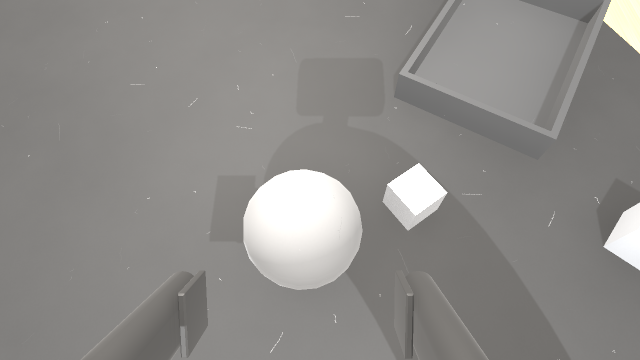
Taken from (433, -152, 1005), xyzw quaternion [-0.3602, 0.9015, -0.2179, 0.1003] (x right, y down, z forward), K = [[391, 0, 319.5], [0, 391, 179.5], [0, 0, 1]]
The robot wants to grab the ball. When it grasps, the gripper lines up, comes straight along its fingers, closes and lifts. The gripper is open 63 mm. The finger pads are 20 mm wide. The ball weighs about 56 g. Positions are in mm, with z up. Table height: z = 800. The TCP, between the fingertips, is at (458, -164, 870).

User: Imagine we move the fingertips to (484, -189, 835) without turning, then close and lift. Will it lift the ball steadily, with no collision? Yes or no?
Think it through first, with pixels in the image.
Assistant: Open fingertips: (235, 233) and (373, 233)
Their height above the table: 35 mm
Way in: clear.
The fingers overlap it by 20 mm from their tips.
Width at the pads: 53 mm
Once gripped, the pads press on it about 20° from head-on.
Weight: about 56 g
Center of mass: (302, 228)
The pads can hold that.
Answer: Yes

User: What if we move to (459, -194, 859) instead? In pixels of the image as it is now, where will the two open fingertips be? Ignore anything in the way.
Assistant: (272, 244) and (436, 244)
